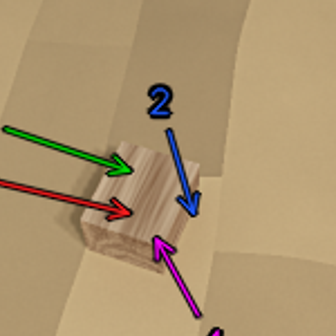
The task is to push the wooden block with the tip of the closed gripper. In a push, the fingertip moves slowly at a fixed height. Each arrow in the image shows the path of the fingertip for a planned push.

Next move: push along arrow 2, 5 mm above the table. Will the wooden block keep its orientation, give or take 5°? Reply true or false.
false
